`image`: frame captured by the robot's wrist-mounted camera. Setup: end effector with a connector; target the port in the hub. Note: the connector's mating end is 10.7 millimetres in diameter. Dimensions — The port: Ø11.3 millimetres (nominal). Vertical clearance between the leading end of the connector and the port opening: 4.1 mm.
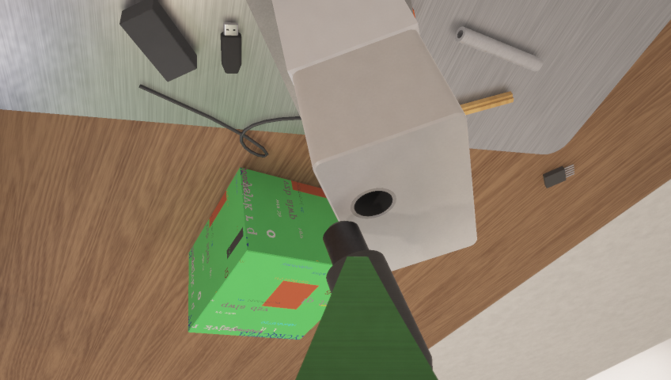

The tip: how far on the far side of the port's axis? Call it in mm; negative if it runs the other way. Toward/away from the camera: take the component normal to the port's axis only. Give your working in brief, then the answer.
Tip at (339,229), port at (373,203)
Gap along the axis ≈ 4.1 mm
Pushed straight in, it lands at (336,218)
Its miss has a component of 3.8 px away from the camera
Scale that way ≈ 2.1 px/mm
Offset = 3.8 / 2.1 = 1.8 mm
=> +1.8

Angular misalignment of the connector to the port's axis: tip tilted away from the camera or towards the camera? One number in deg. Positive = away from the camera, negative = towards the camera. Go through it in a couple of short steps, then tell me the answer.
Tip at (339,229)
10 mm back along its center line: (350,257)
If it were straight, that would be at (346,259)
The difference has a component of 0.0 px away from the camera
At about 1.98 px/mm, that's 0.0 / 1.98 = 0.0 mm
Its tail end leans asin(0.0 / 10) = 0° that way
=> 0

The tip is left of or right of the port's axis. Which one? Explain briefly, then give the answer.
Tip at (339,229), port at (373,203)
Gap along the axis ≈ 4.1 mm
Pushed straight in, it lands at (336,218)
Its miss has a component of 39.5 px left
Scale that way ≈ 3.49 px/mm
Offset = 39.5 / 3.49 = 11.3 mm
=> Left

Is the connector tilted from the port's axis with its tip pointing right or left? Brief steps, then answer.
Tip at (339,229)
10 mm back along its center line: (350,257)
If it were straight, that would be at (346,259)
The difference has a component of 4.6 px right
At about 3.72 px/mm, that's 4.6 / 3.72 = 1.2 mm
Its tail end leans asin(1.2 / 10) = 7° that way, so its tip points left
=> Left
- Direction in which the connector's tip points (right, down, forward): [-0.31, -0.70, 0.64]
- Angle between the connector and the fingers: 19°
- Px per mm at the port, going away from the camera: 2.1
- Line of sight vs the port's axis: 53°
